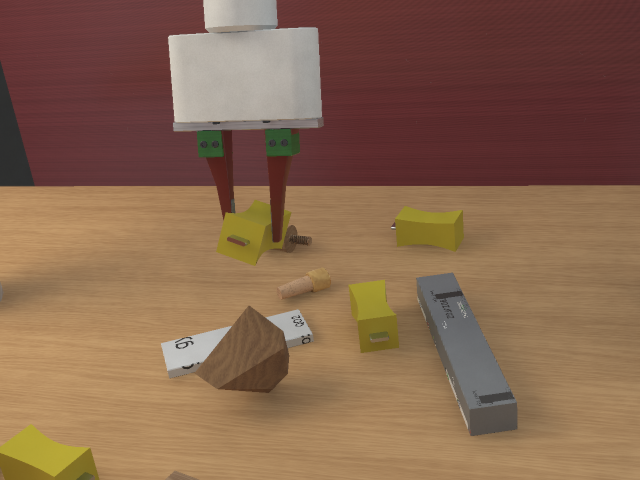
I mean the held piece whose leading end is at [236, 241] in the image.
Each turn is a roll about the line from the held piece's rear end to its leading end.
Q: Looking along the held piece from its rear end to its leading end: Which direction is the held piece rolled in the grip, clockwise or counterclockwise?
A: counterclockwise
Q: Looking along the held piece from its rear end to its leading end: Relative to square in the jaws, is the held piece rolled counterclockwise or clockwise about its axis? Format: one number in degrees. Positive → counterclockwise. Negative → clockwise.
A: 18.4
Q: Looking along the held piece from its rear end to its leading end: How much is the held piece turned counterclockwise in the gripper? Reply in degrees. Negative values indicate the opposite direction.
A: 18.4
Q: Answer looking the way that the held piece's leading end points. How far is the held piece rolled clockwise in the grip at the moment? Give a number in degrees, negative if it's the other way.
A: -18.4
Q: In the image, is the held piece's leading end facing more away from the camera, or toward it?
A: toward
